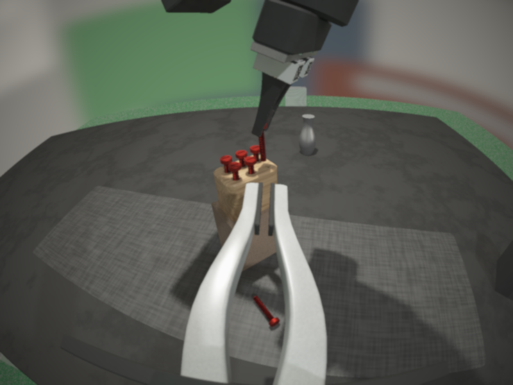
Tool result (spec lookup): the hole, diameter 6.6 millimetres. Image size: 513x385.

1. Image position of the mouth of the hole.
(265, 166)
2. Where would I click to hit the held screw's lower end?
(263, 160)
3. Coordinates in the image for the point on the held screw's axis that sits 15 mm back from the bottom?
(262, 145)
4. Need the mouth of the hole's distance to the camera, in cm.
22.8 cm
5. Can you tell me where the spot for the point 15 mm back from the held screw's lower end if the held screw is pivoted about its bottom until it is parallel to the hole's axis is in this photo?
(262, 146)
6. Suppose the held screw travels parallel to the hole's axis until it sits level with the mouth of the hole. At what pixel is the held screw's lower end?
(263, 165)
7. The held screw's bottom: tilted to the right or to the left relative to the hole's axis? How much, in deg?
2 degrees right
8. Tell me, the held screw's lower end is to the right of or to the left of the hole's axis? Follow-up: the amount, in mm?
2 mm left
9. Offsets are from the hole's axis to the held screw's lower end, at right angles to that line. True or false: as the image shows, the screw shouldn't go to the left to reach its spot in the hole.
True
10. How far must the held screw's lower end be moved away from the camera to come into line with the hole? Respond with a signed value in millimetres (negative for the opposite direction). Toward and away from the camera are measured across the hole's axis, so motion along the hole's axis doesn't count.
-1
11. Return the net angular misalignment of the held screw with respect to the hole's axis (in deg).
5
